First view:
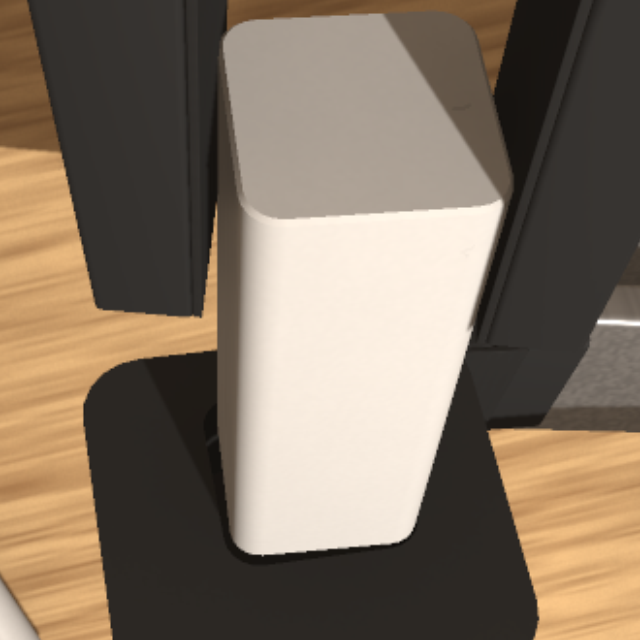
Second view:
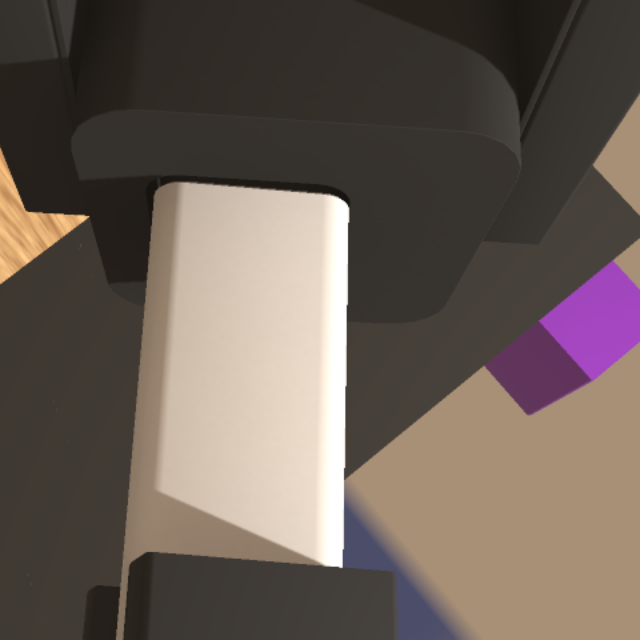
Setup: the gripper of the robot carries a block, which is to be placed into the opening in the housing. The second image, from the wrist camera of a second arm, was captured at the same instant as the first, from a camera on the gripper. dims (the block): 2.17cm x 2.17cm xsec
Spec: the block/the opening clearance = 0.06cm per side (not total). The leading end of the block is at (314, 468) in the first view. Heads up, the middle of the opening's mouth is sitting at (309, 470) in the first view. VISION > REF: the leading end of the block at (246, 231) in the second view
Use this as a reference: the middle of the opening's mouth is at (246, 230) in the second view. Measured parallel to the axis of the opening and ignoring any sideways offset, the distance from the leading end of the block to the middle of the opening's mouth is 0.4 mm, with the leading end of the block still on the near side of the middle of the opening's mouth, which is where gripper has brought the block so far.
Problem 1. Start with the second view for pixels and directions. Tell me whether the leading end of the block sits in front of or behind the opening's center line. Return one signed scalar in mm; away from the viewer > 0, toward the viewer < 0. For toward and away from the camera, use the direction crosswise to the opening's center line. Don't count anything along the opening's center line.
-1
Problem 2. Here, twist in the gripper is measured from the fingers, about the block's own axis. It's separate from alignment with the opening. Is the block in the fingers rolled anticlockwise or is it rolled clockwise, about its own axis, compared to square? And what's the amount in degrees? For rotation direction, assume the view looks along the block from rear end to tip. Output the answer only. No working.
11 deg anticlockwise
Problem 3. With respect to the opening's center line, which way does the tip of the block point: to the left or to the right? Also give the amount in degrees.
1 deg left
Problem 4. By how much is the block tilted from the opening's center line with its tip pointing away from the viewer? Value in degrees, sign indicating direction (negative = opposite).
-1
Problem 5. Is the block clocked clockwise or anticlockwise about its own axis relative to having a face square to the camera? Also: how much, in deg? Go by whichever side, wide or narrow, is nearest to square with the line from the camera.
3 deg clockwise
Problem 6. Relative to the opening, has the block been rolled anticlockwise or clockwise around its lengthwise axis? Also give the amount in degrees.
3 deg clockwise
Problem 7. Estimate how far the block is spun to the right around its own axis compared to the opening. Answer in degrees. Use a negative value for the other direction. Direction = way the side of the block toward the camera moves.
3
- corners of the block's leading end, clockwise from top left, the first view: (217, 401), (387, 387), (415, 539), (236, 555)
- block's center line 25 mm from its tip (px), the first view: (330, 348)
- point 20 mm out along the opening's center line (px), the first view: (324, 375)
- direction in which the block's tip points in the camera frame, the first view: [-0.05, 0.44, 0.90]
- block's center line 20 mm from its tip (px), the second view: (238, 391)
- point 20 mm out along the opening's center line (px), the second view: (236, 388)
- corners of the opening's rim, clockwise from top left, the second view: (142, 172), (355, 186), (331, 278), (157, 267)
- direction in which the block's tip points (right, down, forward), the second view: [0.04, -0.96, 0.29]
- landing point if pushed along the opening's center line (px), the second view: (247, 228)
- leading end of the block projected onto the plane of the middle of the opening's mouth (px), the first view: (314, 470)
